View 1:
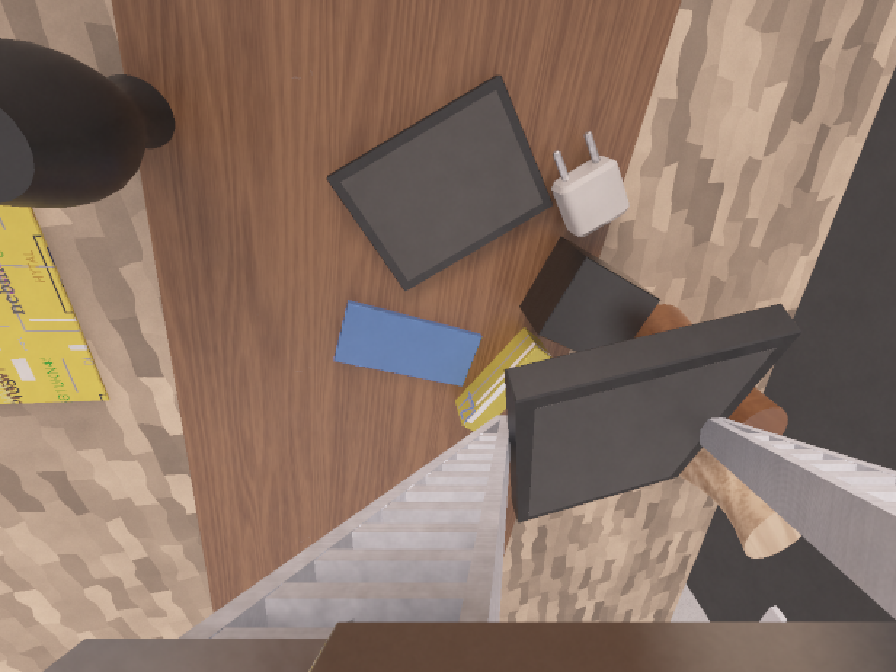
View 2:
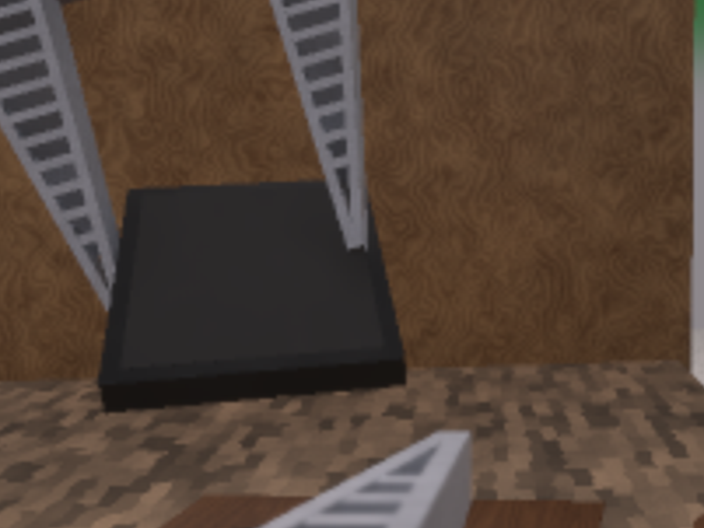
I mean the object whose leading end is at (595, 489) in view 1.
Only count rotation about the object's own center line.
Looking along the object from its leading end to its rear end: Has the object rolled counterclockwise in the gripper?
no
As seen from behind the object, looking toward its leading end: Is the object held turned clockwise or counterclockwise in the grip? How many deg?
16° counterclockwise
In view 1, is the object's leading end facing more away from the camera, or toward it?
away
